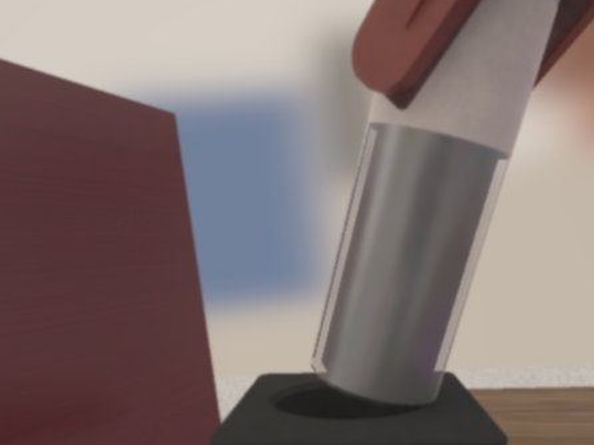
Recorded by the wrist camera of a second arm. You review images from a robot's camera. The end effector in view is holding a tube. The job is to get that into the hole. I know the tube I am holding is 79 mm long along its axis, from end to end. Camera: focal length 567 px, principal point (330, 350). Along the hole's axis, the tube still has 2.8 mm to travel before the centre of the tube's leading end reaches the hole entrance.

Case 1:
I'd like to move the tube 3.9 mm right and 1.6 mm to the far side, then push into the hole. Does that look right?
Not yet. That move goes the wrong way. Tilt the tube's tail end 14.9 deg left and 6.1 deg to the far side, pivoting on its tip. Move the tube 3.9 mm left and 1.6 mm to the far side. Then slide it straight in.
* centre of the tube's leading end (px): (372, 382)
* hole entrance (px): (349, 396)
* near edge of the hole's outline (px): (347, 417)
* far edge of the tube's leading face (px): (372, 365)
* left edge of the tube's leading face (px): (315, 368)
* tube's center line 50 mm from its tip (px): (460, 60)
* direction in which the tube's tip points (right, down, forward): [-0.23, 0.93, 0.27]
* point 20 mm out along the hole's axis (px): (347, 278)
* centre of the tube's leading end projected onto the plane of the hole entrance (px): (372, 398)
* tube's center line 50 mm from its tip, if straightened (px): (369, 61)
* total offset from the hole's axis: 4.2 mm
